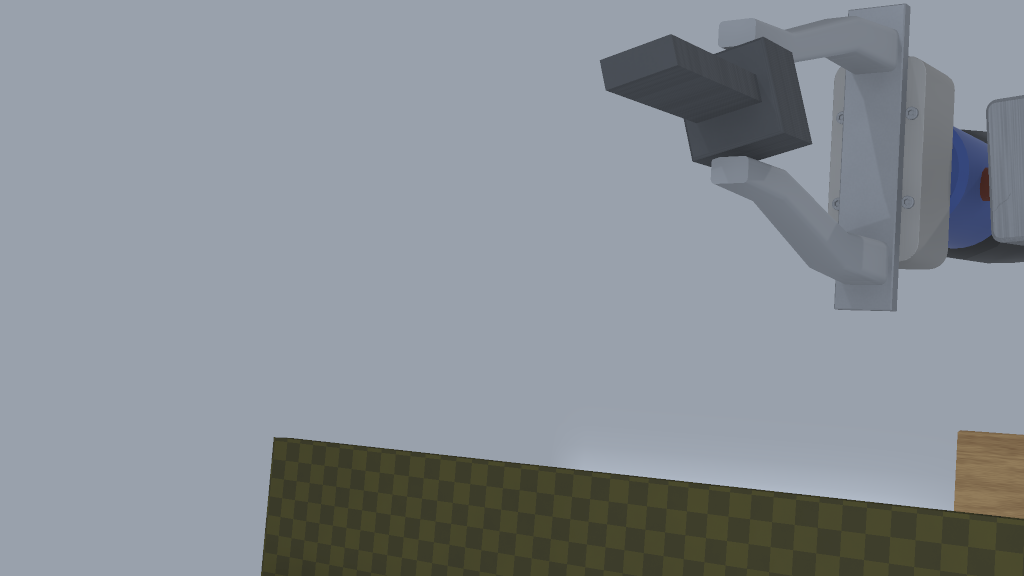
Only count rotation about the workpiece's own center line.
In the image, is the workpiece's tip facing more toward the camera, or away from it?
Toward

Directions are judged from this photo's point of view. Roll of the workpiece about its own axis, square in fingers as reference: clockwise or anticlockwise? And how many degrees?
Anticlockwise, 15 deg
